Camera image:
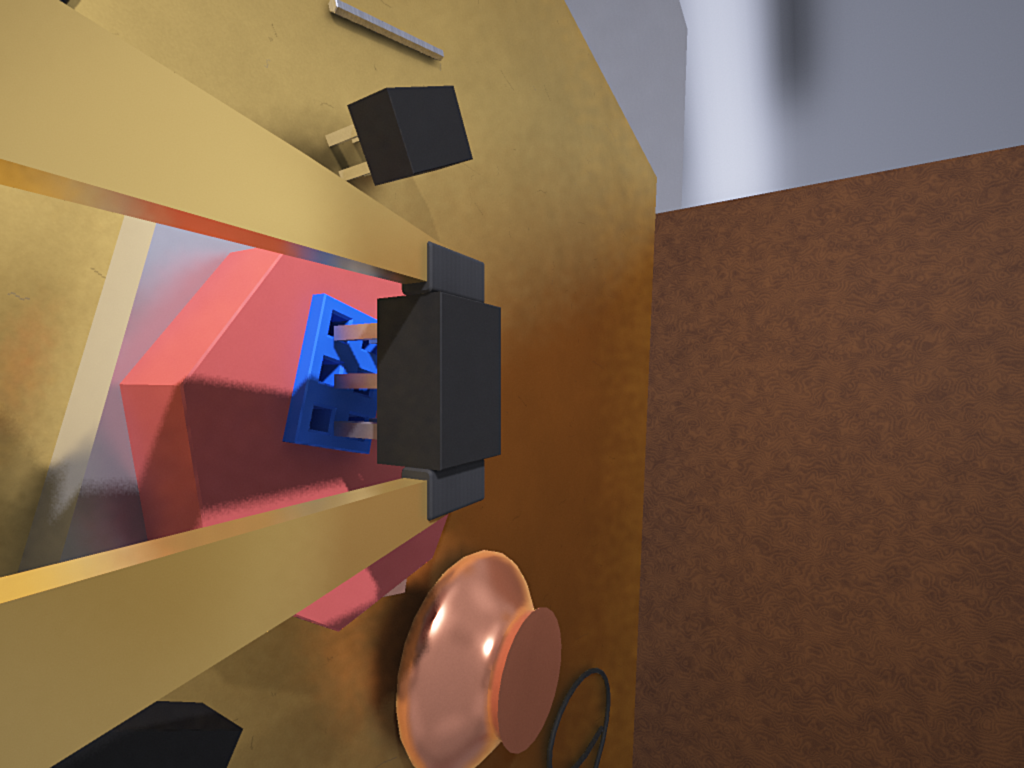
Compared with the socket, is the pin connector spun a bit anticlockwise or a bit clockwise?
anticlockwise
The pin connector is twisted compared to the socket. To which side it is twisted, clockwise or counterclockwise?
Counterclockwise
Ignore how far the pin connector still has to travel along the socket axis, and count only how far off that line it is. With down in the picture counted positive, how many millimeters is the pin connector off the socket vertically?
0.8 mm
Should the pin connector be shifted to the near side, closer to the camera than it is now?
Yes
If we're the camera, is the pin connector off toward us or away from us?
away from us
